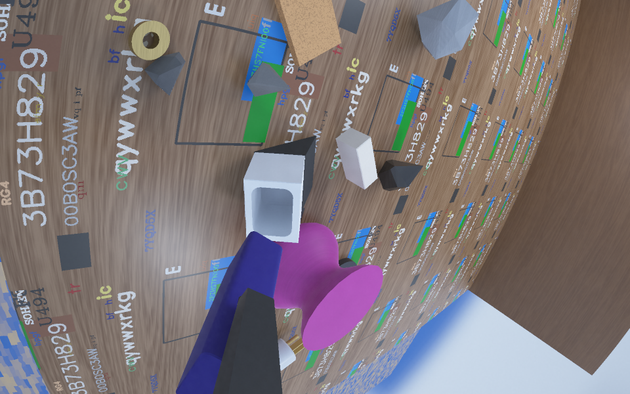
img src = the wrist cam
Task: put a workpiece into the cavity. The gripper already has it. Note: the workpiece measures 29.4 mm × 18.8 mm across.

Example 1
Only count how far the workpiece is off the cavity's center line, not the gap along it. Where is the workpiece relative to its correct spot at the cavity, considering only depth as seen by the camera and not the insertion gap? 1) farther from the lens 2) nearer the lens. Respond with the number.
1
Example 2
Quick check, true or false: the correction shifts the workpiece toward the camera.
True
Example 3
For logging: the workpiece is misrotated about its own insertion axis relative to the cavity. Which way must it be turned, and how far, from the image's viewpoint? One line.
counterclockwise 28.8 degrees
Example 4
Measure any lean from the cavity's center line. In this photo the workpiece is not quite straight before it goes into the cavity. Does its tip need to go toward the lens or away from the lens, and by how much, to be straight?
Toward the lens, 13.0°
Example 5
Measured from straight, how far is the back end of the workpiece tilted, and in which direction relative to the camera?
13.0°, toward the camera
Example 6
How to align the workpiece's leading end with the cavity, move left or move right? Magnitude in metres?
Right, 0.0038 m
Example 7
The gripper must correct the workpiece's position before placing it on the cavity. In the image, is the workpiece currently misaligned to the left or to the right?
To the left
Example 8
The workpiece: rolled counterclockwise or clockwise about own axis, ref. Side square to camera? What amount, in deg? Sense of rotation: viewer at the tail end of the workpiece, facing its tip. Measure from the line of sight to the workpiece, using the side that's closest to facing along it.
Clockwise, 12.9°
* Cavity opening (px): (272, 213)
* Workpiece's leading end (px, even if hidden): (254, 259)
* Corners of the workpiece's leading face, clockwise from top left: (252, 229), (283, 248), (256, 286), (227, 270)
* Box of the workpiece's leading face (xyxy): [227, 229, 283, 286]
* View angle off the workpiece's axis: 31.5°
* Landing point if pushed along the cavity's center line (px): (265, 214)
